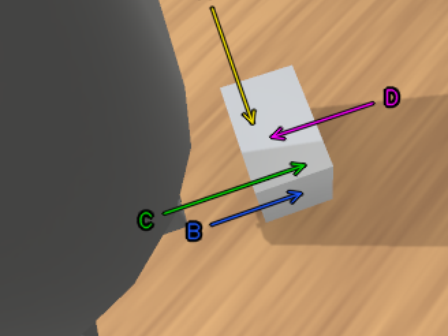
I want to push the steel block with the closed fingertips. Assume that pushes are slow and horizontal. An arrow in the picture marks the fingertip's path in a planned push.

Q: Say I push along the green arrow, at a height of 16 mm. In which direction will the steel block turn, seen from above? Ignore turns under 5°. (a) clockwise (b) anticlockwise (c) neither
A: b
